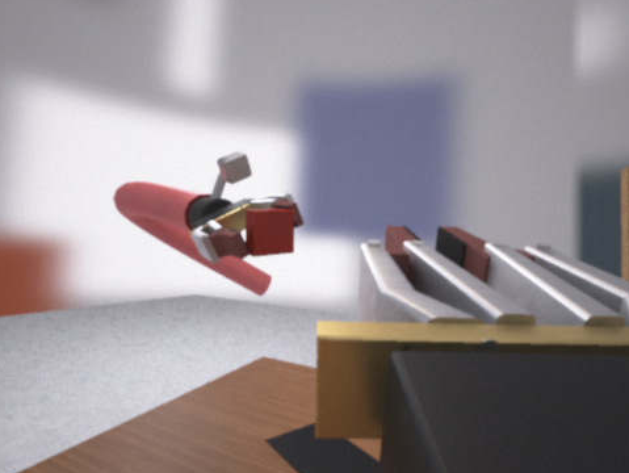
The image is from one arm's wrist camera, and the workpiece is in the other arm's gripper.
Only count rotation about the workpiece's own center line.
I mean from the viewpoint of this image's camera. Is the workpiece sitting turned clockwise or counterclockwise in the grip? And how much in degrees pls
clockwise, 24°
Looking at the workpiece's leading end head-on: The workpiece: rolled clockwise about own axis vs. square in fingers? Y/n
yes
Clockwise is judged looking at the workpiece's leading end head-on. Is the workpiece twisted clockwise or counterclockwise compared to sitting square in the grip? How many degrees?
clockwise, 24°
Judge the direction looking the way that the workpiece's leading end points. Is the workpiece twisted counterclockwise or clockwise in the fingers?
counterclockwise
